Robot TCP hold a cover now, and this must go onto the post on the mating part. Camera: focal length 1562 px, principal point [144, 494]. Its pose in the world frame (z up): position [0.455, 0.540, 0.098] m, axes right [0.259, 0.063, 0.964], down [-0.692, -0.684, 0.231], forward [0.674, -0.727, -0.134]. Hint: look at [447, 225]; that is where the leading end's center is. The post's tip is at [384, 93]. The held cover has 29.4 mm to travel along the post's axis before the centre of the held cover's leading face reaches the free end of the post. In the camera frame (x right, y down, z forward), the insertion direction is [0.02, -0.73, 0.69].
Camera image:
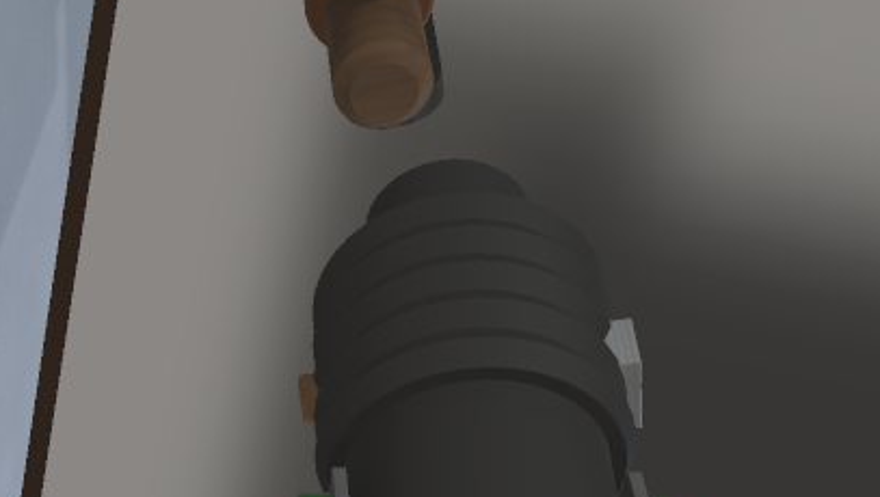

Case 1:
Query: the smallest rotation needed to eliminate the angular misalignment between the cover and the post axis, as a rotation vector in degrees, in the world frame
[0, 3, -1]
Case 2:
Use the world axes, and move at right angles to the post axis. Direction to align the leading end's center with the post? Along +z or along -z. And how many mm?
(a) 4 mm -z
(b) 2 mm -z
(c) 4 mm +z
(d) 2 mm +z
a
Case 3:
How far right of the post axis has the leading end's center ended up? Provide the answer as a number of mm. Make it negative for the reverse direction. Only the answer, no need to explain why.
5
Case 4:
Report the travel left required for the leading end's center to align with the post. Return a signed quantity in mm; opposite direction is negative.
5
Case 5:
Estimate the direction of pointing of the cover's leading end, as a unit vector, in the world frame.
[0.98, 0.02, -0.20]
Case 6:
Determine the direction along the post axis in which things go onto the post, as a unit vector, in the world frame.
[0.97, 0.00, -0.24]
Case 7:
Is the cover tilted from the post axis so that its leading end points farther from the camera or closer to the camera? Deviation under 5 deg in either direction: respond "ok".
ok
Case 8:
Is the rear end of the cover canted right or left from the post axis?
Left
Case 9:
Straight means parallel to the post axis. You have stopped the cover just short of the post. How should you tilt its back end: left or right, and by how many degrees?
Right, 3°
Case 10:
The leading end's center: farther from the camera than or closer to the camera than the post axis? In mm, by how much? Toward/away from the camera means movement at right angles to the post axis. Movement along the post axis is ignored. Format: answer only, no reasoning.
1 mm closer
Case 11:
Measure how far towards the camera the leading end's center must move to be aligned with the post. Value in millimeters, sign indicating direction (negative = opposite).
-1
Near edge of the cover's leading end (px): [436, 159]
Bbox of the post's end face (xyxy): [349, 63, 419, 123]
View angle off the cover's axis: 38 deg
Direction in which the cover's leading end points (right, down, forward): [0.06, -0.74, 0.67]
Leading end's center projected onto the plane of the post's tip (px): [419, 79]
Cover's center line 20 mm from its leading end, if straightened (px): [470, 346]
